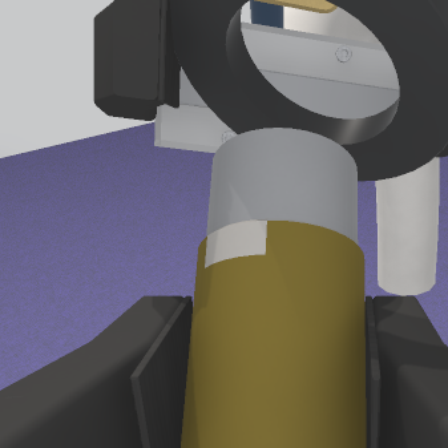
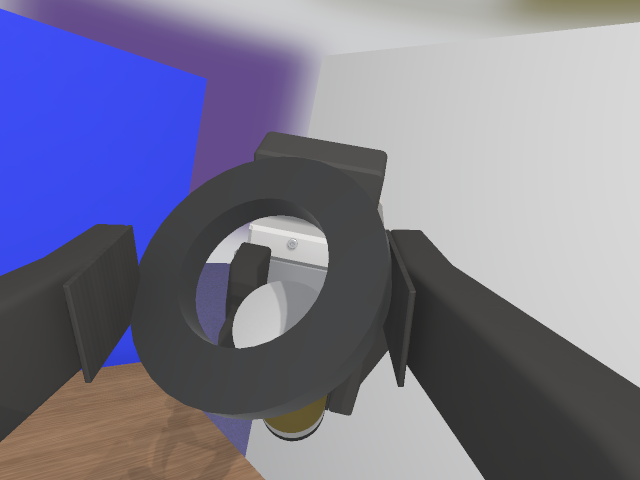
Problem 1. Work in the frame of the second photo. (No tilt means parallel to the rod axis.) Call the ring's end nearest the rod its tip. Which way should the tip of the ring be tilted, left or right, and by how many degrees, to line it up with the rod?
Left, 18.6 degrees
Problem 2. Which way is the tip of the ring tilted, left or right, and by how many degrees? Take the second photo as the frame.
Right, 18.6 degrees
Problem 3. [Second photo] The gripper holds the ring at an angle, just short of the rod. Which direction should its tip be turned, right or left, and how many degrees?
Left, 18.6 degrees
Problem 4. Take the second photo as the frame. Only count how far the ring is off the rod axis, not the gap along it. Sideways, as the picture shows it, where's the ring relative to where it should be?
Too far left
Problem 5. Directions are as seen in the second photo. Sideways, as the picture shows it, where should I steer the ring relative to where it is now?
Further right
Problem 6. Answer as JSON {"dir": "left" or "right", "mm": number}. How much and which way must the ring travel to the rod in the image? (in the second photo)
{"dir": "right", "mm": 3.1}
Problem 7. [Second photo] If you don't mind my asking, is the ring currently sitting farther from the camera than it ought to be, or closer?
farther
